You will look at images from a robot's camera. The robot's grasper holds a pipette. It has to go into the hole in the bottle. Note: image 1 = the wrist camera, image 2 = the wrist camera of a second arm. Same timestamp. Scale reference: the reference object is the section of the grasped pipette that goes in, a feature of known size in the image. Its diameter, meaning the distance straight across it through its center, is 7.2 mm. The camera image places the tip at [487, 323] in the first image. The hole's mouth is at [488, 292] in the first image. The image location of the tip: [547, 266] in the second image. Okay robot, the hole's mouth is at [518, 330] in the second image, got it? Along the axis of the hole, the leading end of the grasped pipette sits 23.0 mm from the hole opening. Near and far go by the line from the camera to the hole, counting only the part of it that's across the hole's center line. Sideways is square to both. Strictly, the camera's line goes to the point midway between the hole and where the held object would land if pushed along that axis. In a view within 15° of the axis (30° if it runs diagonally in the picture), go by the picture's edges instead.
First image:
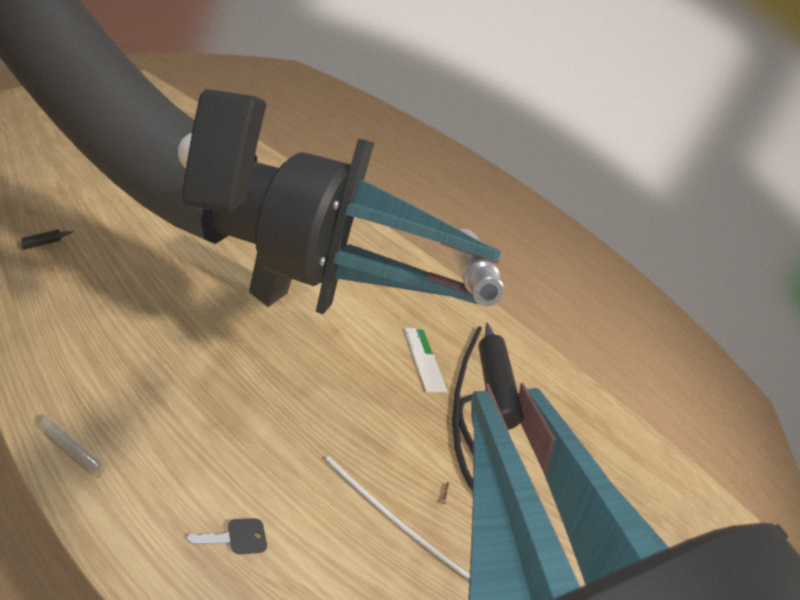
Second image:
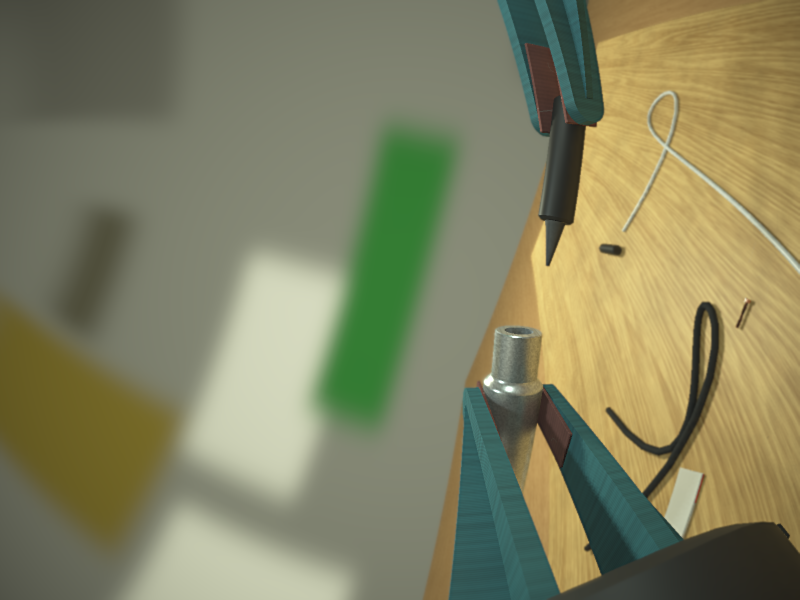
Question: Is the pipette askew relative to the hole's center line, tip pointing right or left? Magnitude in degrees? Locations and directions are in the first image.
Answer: right, 6°

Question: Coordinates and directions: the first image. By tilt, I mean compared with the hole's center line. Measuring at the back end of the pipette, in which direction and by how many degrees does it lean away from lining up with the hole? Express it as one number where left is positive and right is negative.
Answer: +6°

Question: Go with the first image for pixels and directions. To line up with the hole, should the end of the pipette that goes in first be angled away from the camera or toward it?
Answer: away

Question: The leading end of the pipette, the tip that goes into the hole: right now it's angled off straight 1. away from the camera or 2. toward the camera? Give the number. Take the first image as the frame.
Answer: 2

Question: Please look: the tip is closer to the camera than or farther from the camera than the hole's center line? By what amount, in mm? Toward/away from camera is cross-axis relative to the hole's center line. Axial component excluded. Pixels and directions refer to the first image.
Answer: farther, 4 mm
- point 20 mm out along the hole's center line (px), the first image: [496, 308]
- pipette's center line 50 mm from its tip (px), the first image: [503, 400]
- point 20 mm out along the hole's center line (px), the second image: [523, 273]
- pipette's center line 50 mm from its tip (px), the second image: [568, 126]
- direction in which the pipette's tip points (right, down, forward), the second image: [-0.17, 0.97, 0.15]
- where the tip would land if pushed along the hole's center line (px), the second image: [541, 332]
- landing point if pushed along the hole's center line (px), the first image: [479, 303]

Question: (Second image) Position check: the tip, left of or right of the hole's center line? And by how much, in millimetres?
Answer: right, 8 mm

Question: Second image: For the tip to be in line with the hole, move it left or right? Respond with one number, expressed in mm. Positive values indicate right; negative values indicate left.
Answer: -8
